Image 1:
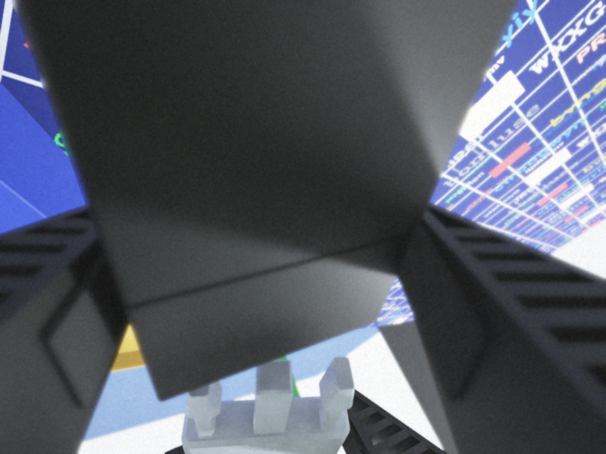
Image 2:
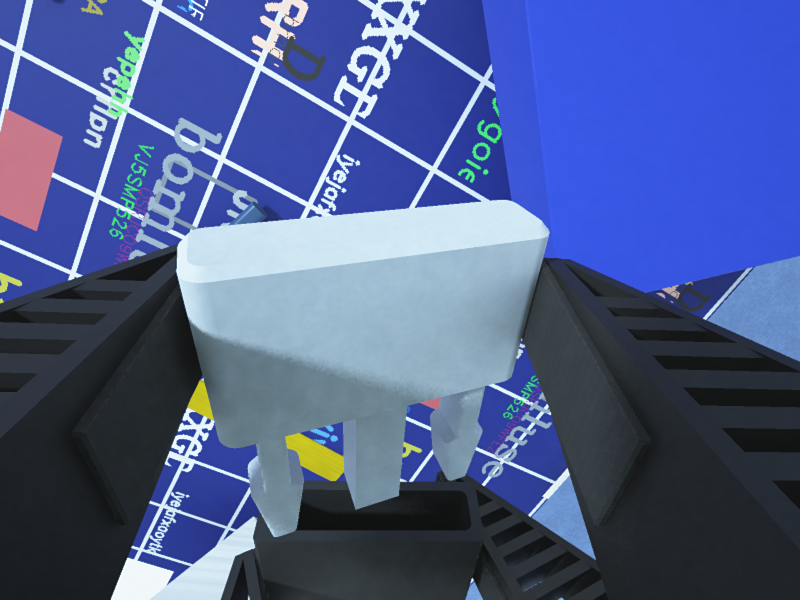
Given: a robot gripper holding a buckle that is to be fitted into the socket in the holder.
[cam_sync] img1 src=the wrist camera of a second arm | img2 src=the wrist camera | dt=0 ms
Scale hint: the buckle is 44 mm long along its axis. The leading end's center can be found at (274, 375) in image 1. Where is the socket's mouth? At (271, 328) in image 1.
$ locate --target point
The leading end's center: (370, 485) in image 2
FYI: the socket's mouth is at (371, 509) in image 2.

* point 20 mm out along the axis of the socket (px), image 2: (373, 433)
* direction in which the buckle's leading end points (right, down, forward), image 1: [0.13, -0.76, -0.64]
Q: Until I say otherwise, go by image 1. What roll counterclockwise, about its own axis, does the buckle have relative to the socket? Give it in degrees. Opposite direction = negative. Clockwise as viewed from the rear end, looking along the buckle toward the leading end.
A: 20
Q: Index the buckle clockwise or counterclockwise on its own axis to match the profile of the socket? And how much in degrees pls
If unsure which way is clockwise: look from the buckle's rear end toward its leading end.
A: 20° clockwise
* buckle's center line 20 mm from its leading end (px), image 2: (374, 393)
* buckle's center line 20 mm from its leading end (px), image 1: (268, 416)
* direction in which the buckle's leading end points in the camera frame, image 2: [-0.06, 0.83, 0.55]
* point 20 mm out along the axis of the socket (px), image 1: (265, 381)
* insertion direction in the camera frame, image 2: [-0.06, 0.83, 0.55]
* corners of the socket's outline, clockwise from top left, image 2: (274, 489), (466, 490), (472, 530), (265, 530)
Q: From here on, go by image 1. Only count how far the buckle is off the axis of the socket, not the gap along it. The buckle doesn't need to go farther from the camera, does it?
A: Yes, it does.
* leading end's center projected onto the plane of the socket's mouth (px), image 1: (279, 343)
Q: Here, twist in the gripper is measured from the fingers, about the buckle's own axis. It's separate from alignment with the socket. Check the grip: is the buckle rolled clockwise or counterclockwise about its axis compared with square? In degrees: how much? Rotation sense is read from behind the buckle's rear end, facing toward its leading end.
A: 20° counterclockwise
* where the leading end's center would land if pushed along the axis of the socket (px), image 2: (369, 526)
